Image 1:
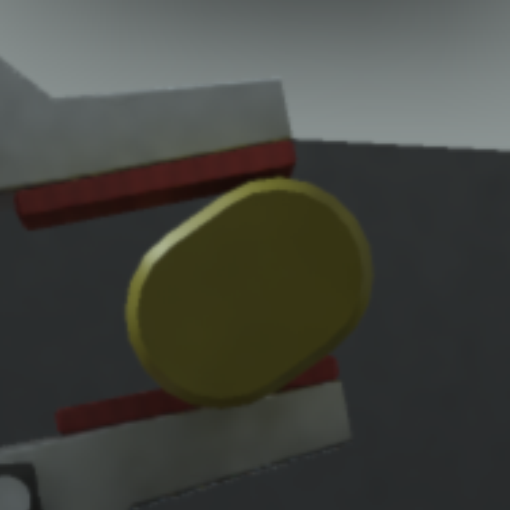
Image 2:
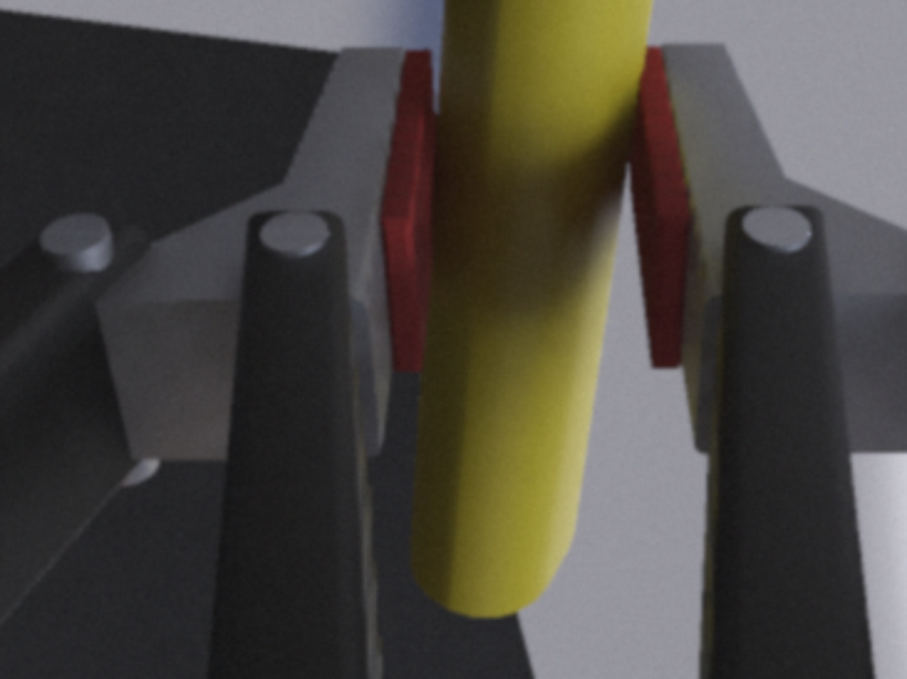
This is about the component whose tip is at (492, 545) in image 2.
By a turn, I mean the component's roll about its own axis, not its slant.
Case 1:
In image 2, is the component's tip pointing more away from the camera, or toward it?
away
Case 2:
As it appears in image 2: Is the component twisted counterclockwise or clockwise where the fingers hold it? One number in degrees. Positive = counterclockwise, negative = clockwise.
-24
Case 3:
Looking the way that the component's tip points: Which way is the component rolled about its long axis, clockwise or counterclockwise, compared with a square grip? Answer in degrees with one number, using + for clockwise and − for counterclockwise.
24
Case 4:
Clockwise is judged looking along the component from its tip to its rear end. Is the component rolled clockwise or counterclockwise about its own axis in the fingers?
counterclockwise
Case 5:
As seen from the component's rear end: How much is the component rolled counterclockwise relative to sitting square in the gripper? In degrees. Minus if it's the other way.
-24
